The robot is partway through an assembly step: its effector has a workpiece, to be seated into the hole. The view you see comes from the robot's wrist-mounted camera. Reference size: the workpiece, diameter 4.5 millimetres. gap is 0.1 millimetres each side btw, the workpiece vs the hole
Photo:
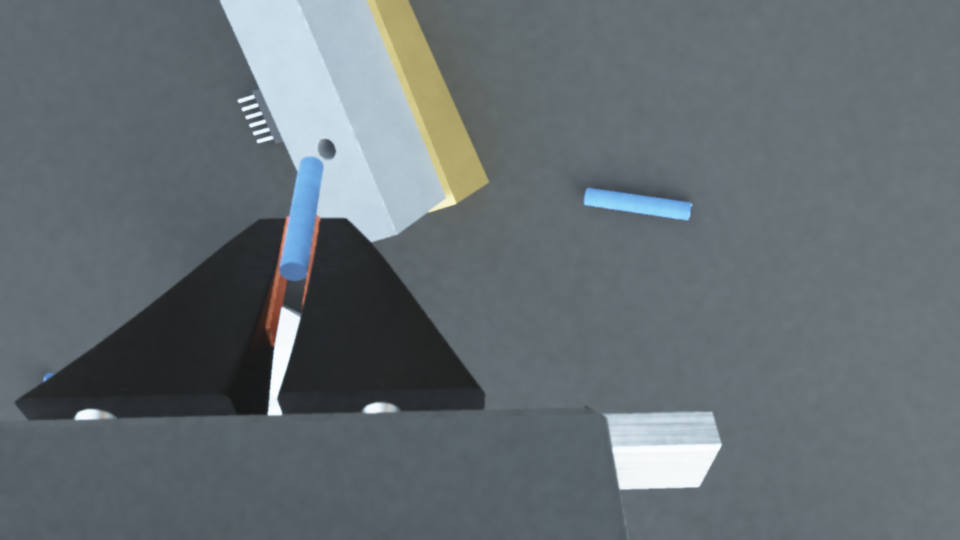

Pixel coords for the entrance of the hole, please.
(325, 149)
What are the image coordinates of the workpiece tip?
(311, 165)
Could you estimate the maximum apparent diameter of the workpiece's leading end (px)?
24
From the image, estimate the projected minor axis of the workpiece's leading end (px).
18
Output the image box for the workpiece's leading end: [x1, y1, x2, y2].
[299, 156, 323, 174]
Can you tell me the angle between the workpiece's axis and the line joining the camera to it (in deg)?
40.9
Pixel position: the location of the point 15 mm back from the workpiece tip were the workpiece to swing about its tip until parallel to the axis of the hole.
(262, 188)
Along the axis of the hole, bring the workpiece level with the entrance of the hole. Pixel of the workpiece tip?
(369, 138)
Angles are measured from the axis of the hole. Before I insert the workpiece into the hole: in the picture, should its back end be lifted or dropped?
Lifted
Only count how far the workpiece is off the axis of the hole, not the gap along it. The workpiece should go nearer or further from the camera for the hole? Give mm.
Further, 11.6 mm.
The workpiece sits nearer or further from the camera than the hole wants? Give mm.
Nearer, 11.6 mm.
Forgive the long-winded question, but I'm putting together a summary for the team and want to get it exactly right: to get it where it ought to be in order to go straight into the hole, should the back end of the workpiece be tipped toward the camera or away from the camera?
Away
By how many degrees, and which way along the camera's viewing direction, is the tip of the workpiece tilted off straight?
11.1° away from the camera
